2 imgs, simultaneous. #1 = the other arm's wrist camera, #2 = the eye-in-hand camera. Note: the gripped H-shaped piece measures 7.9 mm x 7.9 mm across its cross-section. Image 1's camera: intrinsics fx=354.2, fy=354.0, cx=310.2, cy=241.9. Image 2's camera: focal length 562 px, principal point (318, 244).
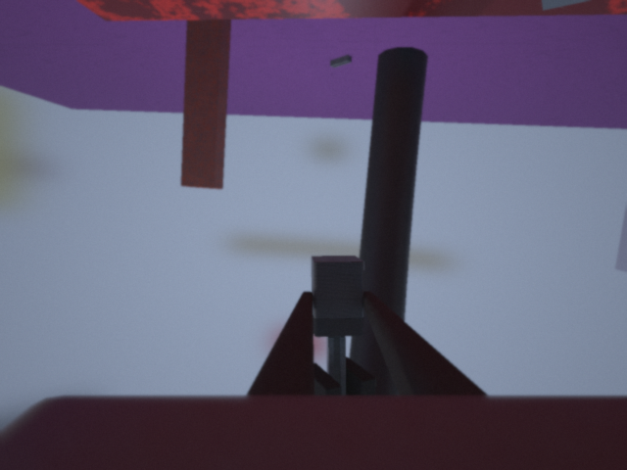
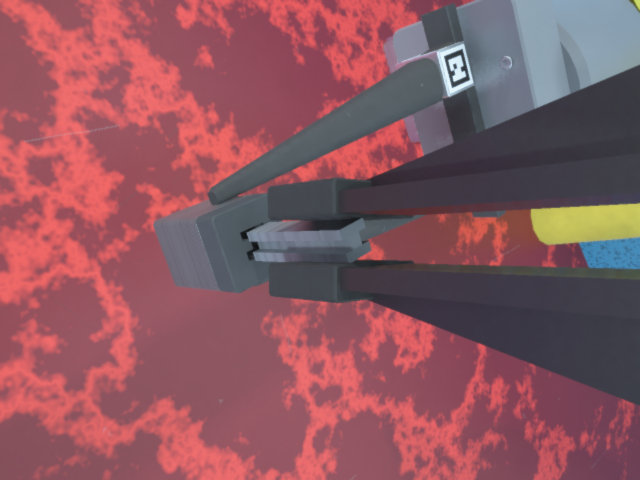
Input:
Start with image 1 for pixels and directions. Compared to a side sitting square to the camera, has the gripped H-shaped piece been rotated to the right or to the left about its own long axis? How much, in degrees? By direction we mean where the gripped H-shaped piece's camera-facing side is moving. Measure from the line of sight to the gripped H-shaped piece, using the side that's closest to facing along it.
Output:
Unclear from this view: probably between 11.0° left and 17.0° right. A closer look or another angle would help.
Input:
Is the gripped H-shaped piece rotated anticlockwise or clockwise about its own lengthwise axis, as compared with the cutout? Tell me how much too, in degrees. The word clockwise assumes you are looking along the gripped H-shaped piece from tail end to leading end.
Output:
0.0°
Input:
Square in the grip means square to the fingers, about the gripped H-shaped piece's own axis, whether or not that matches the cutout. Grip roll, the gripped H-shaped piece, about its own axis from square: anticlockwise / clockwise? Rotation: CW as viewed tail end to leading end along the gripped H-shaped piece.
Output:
Anticlockwise
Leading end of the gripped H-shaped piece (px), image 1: (335, 334)
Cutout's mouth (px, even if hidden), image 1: (335, 328)
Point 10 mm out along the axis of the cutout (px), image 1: (335, 349)
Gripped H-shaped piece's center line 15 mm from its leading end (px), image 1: (336, 365)
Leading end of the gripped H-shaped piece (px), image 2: (262, 241)
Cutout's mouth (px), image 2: (256, 241)
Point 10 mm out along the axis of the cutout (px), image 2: (279, 241)
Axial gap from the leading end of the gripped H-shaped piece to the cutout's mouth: 2.8 mm
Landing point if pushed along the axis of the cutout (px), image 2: (256, 241)
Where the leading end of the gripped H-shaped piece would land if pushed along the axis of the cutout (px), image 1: (335, 328)
